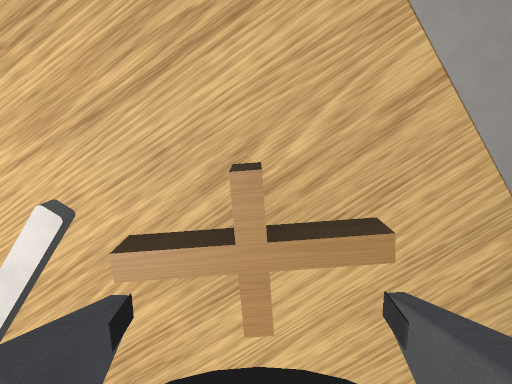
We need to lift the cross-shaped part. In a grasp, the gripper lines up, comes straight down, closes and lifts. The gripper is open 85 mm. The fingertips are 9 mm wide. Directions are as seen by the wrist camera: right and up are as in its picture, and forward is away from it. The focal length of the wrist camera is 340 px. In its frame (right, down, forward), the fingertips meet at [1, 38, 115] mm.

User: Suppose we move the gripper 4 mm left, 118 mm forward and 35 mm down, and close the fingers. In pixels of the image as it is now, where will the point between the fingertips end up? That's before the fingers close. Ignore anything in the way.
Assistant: [250, 298]

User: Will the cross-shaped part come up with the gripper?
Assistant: Yes.

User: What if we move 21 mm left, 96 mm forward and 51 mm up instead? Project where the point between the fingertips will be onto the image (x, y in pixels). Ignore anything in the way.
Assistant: [223, 170]

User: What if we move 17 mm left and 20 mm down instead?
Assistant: [207, 362]
